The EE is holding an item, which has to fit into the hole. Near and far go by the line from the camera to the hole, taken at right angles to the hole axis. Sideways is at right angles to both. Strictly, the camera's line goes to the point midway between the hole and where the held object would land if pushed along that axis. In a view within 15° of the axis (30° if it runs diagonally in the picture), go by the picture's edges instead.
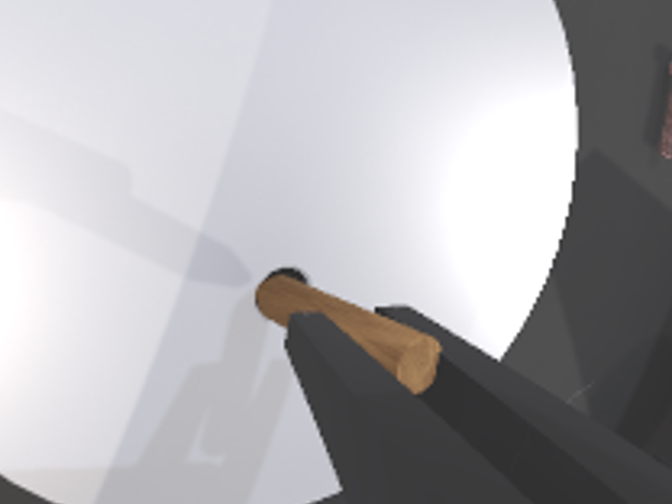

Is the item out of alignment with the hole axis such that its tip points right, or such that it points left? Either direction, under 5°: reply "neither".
left
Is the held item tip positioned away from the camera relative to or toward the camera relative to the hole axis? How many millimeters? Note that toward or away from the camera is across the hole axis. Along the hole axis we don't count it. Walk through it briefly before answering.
Tip at [264, 291], hole at [283, 295]
Gap along the axis ≈ 2.7 mm
Pushed straight in, it lands at [259, 285]
Its miss has a component of 23.1 px toward the camera
Scale that way ≈ 4.42 px/mm
Offset = 23.1 / 4.42 = 5.2 mm
Final answer: toward, 5.2 mm
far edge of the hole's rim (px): [297, 314]
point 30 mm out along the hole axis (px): [348, 379]
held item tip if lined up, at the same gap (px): [288, 302]
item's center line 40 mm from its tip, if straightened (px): [355, 415]
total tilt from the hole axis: 15°
